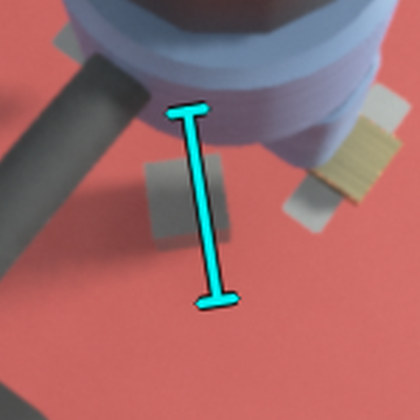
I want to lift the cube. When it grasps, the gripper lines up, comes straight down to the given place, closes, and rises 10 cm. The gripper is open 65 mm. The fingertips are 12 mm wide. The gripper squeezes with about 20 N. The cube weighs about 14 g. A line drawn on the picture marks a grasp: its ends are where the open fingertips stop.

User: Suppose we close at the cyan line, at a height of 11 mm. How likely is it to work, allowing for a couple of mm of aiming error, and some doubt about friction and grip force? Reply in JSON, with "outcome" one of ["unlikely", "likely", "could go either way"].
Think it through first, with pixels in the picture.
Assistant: Open fingertips: (187, 111) and (217, 300)
Way in: clear.
The fingers overlap it by 14 mm from their tips.
Width at the pads: 24 mm
Once gripped, the pads press on it head-on.
Weight: about 14 g
Center of mass: (188, 204), 5 mm horizontally from the middle of where it's gripped
The pads can hold that.
Answer: {"outcome": "likely"}
